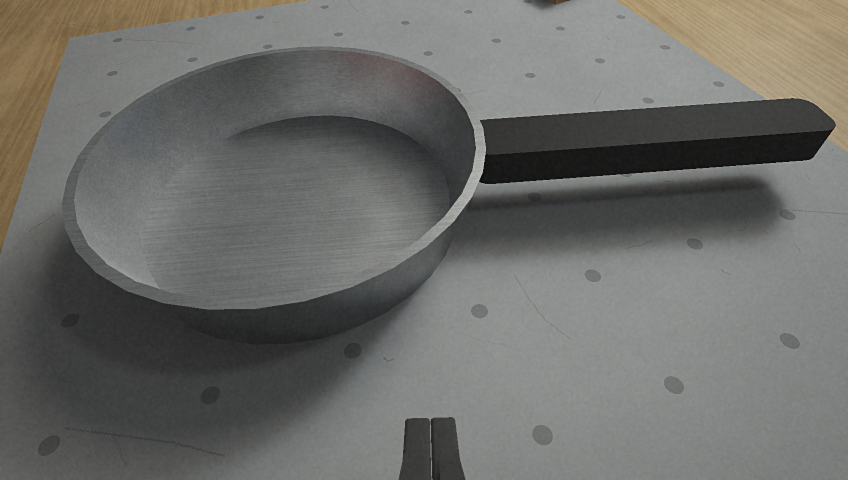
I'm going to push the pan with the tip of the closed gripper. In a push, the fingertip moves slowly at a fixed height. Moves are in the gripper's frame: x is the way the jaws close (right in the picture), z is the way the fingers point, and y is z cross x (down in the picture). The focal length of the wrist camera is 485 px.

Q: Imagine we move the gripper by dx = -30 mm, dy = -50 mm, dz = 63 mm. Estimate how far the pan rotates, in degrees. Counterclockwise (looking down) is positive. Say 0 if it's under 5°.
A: 0

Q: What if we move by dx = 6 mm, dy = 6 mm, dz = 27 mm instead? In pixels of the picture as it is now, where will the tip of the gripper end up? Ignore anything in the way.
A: (450, 407)

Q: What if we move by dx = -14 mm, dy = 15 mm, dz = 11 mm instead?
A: (376, 473)
